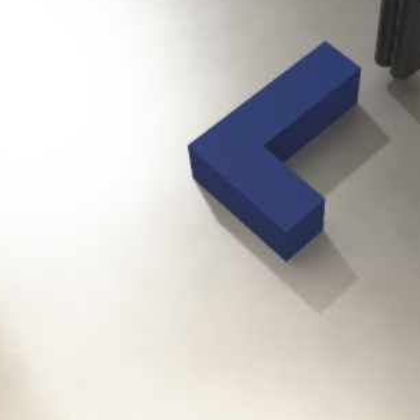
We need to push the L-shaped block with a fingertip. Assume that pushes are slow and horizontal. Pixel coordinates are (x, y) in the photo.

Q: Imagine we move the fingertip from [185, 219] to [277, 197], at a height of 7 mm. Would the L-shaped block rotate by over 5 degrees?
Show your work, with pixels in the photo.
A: In the photo, it goes mostly right.
The center of mass is at [276, 146]. Projected to the push's height, it's at [276, 154].
The push's line passes below the center of mass.
Pushing right, below the center of mass, turns it counterclockwise.
Answer: Yes.
